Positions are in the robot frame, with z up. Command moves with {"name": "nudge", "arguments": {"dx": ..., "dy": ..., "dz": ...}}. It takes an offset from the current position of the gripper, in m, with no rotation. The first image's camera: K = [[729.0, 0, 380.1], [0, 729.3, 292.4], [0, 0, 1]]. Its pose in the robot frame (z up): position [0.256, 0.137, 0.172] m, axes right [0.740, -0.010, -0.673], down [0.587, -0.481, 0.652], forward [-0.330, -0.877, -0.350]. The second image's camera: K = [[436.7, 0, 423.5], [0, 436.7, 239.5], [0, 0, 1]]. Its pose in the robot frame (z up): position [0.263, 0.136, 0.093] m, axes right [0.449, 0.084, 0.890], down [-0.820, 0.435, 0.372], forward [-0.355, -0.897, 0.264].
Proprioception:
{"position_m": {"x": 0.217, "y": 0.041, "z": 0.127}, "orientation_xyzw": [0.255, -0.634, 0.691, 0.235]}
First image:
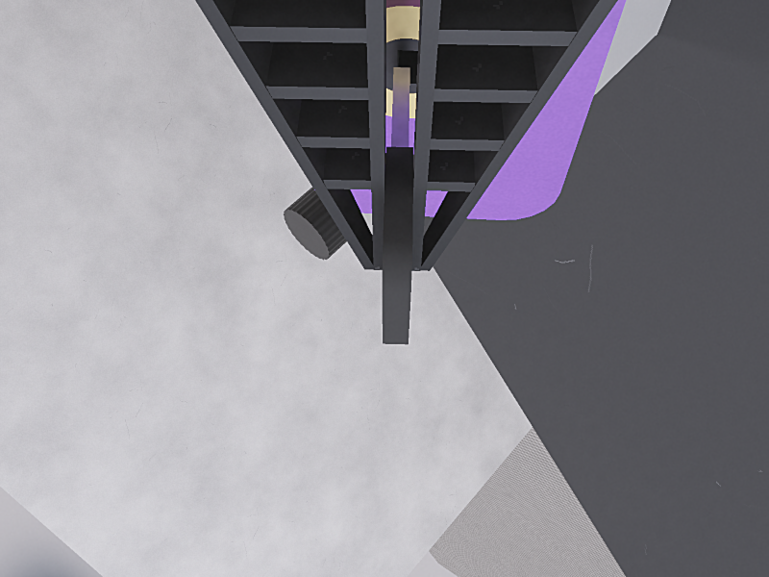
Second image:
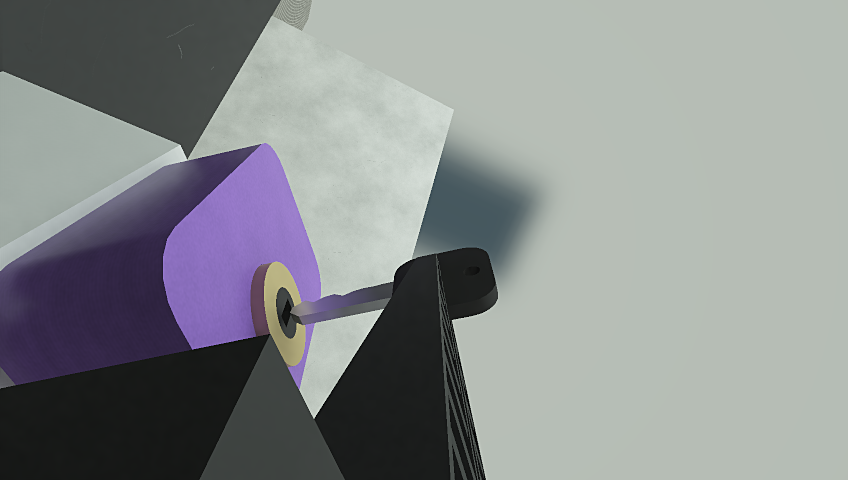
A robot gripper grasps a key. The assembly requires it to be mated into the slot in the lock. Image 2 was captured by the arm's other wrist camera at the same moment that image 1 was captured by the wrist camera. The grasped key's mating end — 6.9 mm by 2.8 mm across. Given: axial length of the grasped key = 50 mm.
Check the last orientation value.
[0.255, -0.634, 0.691, 0.235]
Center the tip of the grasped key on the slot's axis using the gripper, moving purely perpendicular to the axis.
{"name": "nudge", "arguments": {"dx": 0.001, "dy": 0.000, "dz": -0.001}}
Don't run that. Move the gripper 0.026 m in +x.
{"name": "nudge", "arguments": {"dx": 0.026, "dy": 0.000, "dz": 0.000}}
